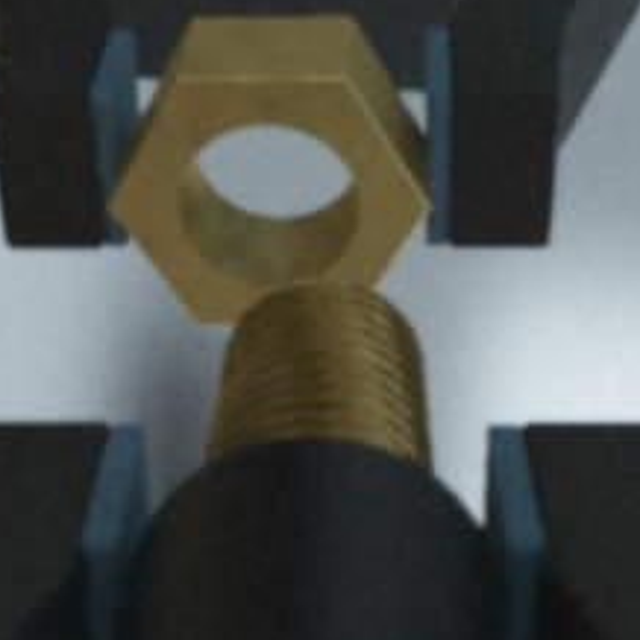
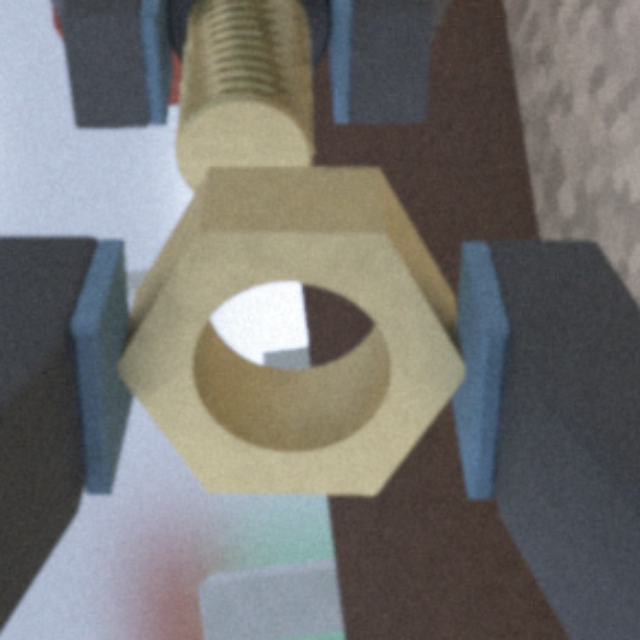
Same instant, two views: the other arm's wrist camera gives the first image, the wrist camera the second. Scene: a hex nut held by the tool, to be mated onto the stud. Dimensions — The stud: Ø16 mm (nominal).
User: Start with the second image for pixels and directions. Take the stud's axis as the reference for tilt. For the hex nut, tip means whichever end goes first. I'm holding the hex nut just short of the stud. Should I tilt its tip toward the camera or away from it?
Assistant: Toward the camera.

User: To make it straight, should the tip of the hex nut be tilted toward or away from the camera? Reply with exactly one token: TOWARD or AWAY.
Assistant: TOWARD

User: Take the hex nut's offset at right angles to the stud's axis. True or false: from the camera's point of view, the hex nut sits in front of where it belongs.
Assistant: True

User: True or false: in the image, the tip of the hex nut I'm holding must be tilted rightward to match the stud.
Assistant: False

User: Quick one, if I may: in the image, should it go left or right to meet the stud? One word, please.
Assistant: left
